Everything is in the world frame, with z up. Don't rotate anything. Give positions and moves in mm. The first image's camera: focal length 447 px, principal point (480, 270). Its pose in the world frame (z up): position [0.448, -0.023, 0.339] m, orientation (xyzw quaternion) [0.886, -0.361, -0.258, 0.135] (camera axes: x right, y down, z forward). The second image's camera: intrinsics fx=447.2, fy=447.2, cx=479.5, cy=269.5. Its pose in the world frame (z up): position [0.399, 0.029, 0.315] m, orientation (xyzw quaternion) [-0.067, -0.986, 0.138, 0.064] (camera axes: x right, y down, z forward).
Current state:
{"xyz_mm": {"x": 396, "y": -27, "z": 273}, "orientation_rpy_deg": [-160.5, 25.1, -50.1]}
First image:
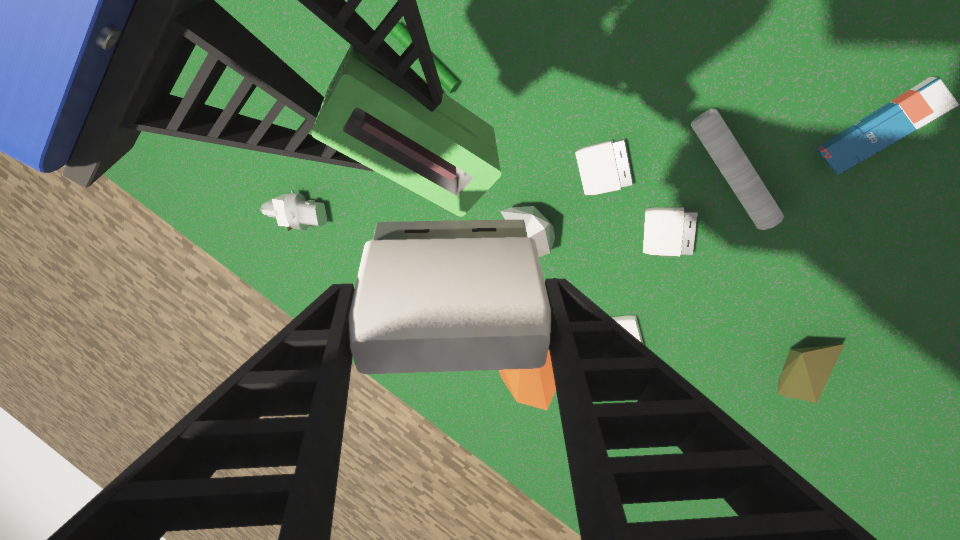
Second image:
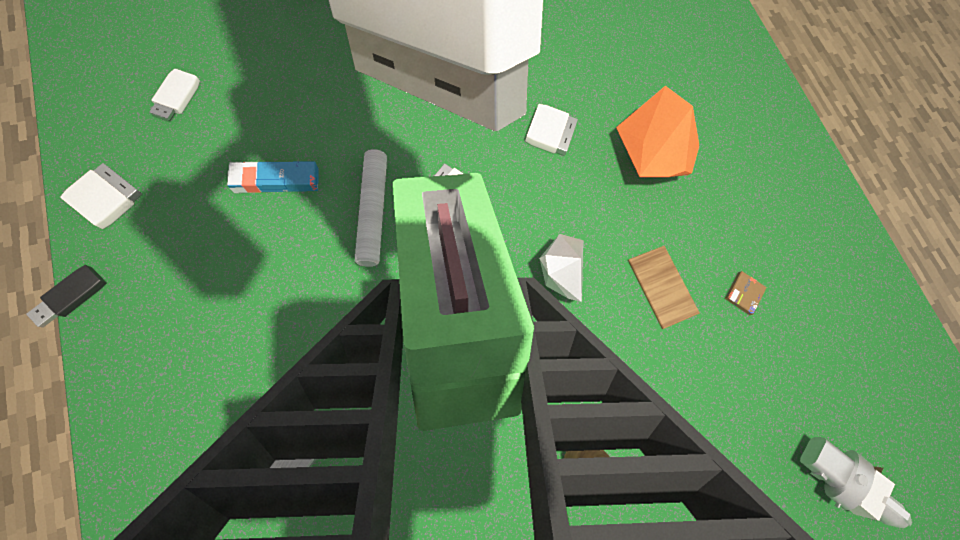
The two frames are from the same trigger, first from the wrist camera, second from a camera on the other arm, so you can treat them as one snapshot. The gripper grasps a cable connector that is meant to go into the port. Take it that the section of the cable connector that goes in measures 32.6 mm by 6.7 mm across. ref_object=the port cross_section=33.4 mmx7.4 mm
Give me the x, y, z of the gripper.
{"x": 396, "y": -27, "z": 273}
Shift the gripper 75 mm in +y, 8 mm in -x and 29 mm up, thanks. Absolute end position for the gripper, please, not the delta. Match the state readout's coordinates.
{"x": 388, "y": 48, "z": 302}
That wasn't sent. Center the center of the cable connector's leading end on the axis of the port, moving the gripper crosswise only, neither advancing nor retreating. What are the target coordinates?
{"x": 395, "y": -18, "z": 279}
